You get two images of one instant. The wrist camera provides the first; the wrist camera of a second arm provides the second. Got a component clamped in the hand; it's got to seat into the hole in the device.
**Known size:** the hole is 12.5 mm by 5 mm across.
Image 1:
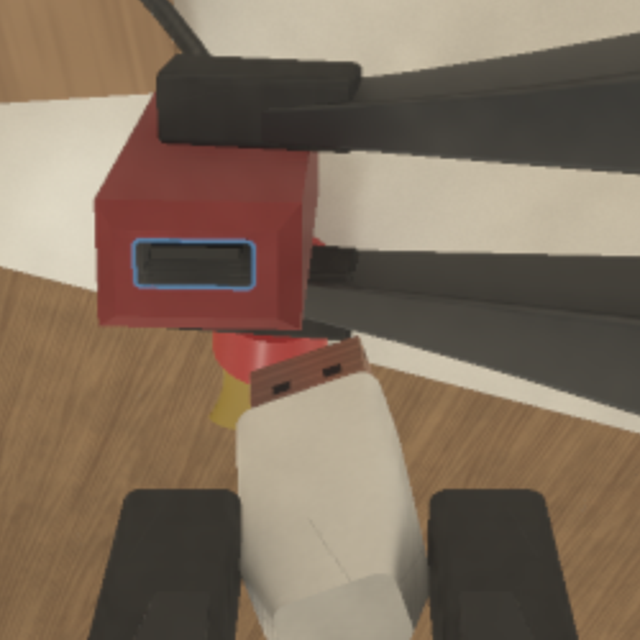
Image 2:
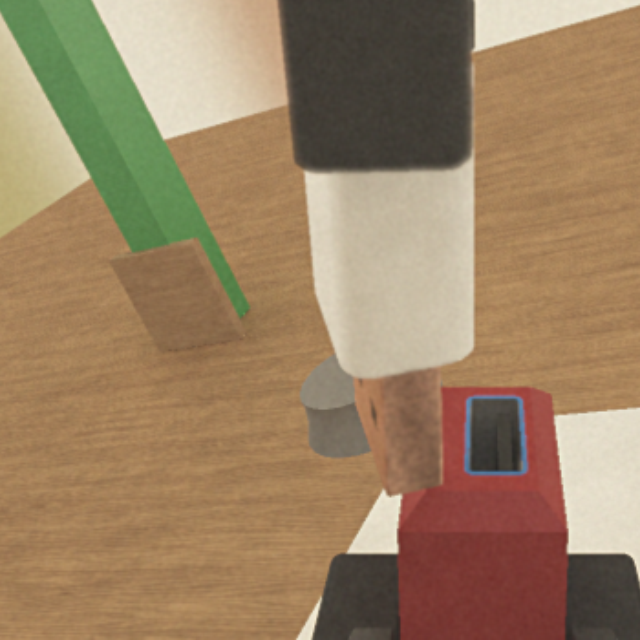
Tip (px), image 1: (310, 371)
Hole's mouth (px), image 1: (194, 264)
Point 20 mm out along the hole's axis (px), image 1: (165, 352)
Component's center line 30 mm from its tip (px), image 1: (333, 547)
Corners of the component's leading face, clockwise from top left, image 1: (248, 371), (358, 333), (372, 370), (262, 408)
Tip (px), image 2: (396, 443)
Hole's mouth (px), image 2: (495, 433)
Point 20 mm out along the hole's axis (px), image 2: (496, 243)
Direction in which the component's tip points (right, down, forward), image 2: [0.00, 0.89, 0.45]
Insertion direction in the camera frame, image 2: [0.00, 0.94, 0.35]
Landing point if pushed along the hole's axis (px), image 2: (399, 520)
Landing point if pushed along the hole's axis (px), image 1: (314, 336)
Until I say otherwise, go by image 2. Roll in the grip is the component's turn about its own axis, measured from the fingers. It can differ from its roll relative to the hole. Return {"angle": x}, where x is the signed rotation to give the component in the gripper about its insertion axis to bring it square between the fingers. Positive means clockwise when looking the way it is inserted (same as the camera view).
{"angle": 18}
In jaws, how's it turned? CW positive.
-18°
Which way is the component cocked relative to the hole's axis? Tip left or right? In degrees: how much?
0°
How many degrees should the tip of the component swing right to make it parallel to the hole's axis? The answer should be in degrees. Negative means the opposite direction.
0
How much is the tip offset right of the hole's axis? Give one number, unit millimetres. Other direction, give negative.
-9
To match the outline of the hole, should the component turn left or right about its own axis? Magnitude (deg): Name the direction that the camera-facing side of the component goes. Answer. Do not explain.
Left, 18°
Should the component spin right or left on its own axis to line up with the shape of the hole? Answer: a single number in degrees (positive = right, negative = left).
-18
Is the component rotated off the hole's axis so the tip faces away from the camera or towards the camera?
Away
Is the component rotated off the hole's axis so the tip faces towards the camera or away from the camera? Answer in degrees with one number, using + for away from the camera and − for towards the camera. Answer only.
6
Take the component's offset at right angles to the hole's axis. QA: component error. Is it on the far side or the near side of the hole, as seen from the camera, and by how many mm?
Near side, 13 mm
